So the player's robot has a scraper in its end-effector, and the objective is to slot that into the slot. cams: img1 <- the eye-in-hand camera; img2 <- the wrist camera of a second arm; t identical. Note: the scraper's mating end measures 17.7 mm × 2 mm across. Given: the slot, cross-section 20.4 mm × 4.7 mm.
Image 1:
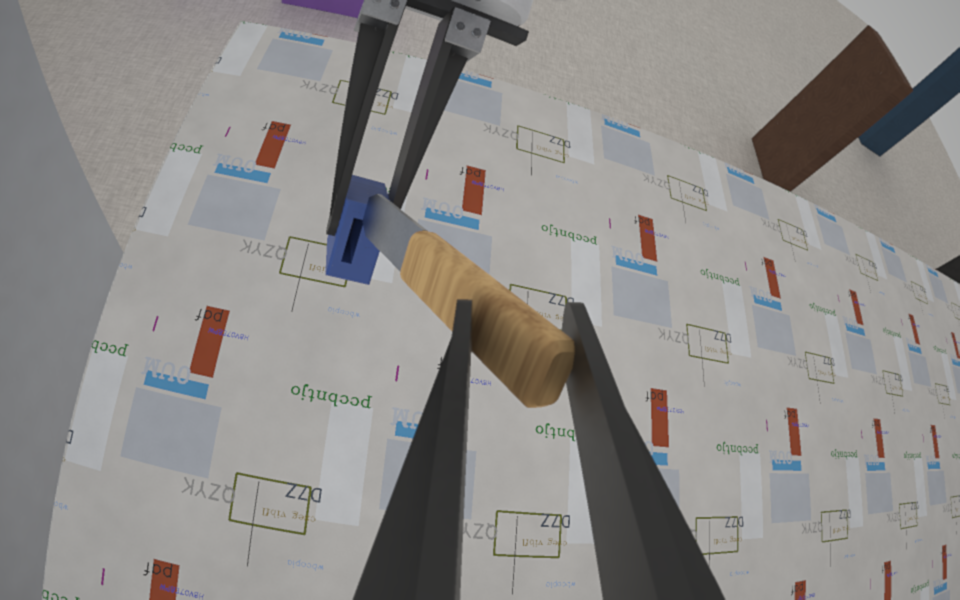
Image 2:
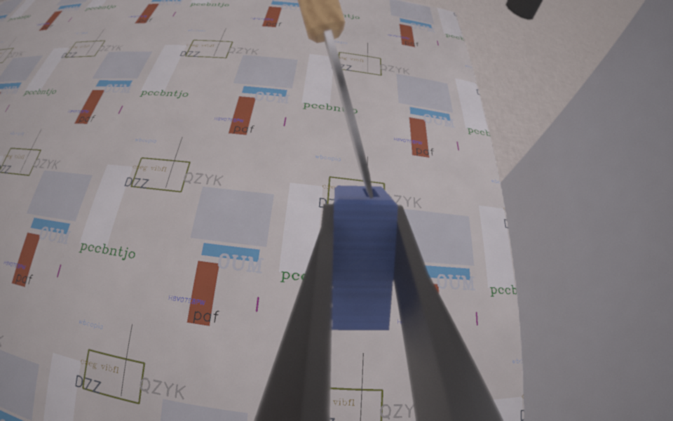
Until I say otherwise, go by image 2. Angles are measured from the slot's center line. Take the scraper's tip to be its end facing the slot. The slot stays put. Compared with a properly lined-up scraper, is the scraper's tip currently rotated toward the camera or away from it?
The tip is rotated 6° away from the camera.
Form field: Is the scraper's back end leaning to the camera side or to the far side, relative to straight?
The back end leans 6° to the camera side.
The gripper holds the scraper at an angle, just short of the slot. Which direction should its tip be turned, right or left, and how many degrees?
Left, 16 degrees
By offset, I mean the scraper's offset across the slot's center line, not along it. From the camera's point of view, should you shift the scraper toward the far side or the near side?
The far side
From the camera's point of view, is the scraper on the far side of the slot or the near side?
The near side
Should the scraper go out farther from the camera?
Yes
